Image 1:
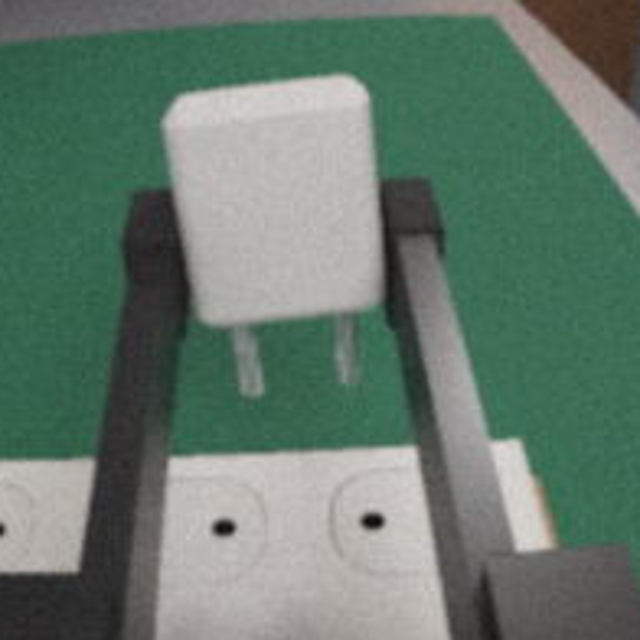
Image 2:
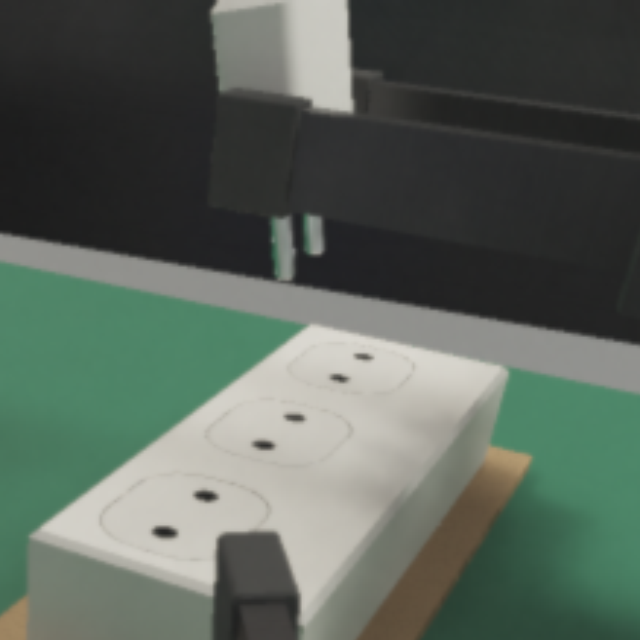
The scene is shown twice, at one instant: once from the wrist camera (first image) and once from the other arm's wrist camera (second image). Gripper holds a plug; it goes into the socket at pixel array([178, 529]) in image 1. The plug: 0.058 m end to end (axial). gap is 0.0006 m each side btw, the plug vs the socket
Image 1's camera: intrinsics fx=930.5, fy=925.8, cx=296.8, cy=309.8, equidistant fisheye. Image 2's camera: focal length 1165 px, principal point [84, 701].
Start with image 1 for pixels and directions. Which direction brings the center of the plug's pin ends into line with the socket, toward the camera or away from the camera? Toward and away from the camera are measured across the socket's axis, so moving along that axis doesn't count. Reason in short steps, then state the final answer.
Image 1: lower end at [301, 386], socket at [178, 529]
Image 2: lower end at [300, 264], socket at [279, 430]
Let g be the gap along the axis, d the offset away from image 1's camera, and s the offset to the right in image 1
s ≈ 27.5 mm
In image 1 it looks 22.7 mm out along the axis: 0.64 g + 0.76 d - 0.08 s = 22.7
In image 2 it looks 38.3 mm out along the axis: 0.92 g + 0.09 d + 0.37 s = 38.3
Solving: g = 29.8 mm, d = 7.6 mm
Answer: Toward

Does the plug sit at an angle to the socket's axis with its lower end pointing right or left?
Right

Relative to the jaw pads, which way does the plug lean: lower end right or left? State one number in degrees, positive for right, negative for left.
+5

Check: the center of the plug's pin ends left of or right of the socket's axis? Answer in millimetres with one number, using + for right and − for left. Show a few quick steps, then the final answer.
Lower end at [301, 386], socket at [178, 529]
Gap along the axis ≈ 29.6 mm
Pushed straight in, it lands at [305, 488]
Its miss has a component of 130.6 px right
Scale that way ≈ 4.74 px/mm
Offset = 130.6 / 4.74 = 27.6 mm
Answer: +27.6

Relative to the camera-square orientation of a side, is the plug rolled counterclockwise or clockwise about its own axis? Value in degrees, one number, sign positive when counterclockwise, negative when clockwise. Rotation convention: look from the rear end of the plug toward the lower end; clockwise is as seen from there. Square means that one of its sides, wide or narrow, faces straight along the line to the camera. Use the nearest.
-2

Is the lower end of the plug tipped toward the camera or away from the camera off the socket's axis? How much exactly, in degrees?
13° toward
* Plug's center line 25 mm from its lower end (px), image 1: [286, 267]
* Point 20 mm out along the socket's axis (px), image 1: [166, 464]
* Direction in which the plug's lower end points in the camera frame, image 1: [0.12, 0.90, 0.42]
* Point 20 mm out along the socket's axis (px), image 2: [292, 345]
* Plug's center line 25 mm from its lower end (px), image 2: [291, 150]
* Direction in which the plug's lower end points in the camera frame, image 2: [0.18, 0.81, 0.56]
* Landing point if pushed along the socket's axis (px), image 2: [282, 385]
